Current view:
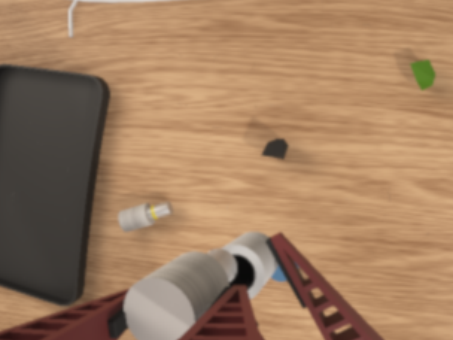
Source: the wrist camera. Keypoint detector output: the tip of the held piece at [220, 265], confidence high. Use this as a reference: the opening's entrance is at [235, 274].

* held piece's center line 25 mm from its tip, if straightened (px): [199, 282]
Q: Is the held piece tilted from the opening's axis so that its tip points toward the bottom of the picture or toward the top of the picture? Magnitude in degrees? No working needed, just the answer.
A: 3 degrees up
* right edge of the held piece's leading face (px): [236, 266]
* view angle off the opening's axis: 19 degrees
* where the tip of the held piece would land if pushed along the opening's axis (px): [224, 262]
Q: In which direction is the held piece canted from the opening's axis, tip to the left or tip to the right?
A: right
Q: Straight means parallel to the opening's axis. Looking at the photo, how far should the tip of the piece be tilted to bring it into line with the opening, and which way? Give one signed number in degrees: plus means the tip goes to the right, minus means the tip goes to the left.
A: -4°
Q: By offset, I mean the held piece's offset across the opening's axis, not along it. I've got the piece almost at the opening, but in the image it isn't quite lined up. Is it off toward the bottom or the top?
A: top
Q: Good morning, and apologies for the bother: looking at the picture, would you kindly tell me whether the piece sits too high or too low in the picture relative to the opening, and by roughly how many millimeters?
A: Too high, by 4.1 mm
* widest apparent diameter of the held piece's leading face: 35 px
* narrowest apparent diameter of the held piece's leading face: 31 px
